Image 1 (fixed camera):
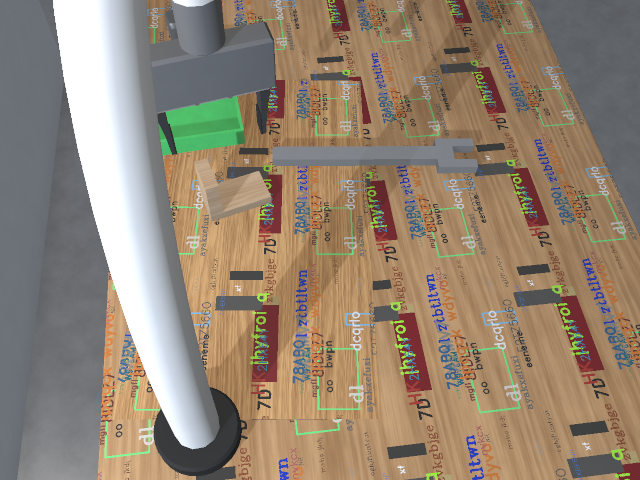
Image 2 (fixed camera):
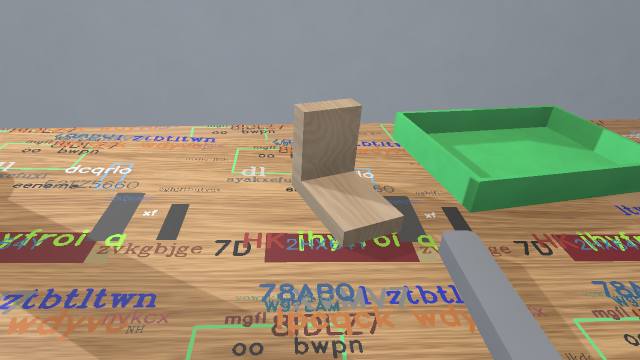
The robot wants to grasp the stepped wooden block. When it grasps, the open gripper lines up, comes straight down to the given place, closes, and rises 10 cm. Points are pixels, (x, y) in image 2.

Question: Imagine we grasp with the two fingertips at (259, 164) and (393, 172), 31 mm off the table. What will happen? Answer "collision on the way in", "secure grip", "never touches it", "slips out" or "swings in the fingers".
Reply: never touches it
